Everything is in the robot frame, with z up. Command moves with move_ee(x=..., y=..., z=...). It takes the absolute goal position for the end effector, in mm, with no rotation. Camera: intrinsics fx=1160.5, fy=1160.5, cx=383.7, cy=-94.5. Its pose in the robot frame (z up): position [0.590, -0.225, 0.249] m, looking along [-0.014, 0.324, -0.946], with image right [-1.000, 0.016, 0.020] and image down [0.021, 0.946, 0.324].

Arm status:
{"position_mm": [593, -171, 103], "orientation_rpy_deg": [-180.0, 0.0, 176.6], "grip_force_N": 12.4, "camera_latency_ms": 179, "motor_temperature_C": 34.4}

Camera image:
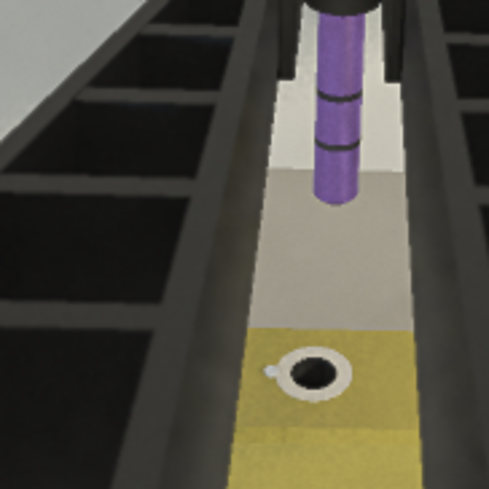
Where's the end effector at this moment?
[593, -171, 103]
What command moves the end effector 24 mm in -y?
move_ee(x=593, y=-195, z=103)
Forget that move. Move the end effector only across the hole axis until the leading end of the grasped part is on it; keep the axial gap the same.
move_ee(x=595, y=-171, z=104)
